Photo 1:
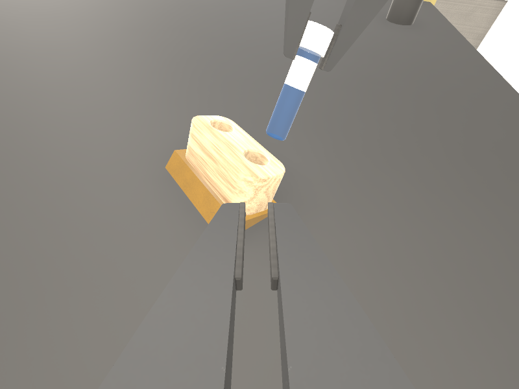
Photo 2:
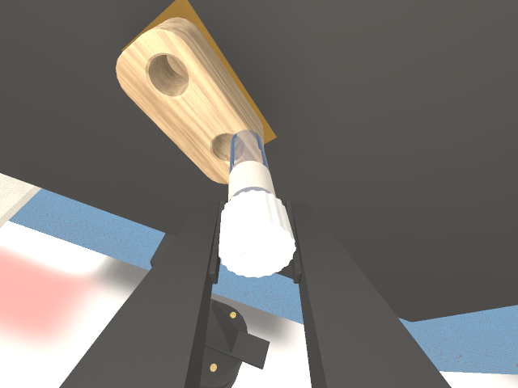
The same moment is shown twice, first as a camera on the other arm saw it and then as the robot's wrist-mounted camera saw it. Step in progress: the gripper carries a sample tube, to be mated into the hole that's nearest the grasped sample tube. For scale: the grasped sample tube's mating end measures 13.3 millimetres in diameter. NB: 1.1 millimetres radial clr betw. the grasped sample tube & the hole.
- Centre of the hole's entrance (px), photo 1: [257, 156]
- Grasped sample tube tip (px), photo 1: [275, 136]
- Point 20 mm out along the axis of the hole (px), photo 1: [267, 127]
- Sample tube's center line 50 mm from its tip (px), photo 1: [309, 51]
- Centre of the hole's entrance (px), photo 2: [228, 149]
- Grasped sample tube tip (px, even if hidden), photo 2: [246, 144]
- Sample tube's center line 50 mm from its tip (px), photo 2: [254, 218]
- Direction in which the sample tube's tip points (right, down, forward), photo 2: [-0.08, -0.54, 0.84]
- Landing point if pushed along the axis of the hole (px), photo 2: [247, 131]
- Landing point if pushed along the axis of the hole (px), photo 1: [269, 152]
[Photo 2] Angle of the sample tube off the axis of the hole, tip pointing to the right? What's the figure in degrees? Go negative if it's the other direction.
-3
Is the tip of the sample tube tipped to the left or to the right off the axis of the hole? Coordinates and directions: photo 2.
Left
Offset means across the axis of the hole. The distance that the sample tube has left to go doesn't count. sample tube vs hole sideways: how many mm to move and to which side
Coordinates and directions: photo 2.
8 mm, left
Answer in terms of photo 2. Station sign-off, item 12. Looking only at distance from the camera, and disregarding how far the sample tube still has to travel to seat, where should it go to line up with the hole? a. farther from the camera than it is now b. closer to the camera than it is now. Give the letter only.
a
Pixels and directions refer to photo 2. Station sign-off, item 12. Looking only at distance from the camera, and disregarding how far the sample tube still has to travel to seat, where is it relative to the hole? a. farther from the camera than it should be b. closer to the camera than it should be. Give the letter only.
b
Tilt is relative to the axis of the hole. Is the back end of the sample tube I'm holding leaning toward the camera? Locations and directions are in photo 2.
Yes.
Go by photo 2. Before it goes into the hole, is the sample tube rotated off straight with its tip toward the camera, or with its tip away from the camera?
It's rotated with its tip away from the camera.
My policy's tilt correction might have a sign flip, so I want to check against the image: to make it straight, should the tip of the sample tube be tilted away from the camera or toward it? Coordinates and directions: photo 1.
The tip should be tilted away from the camera.
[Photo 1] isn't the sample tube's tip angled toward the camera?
yes
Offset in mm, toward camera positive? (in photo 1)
-12 mm
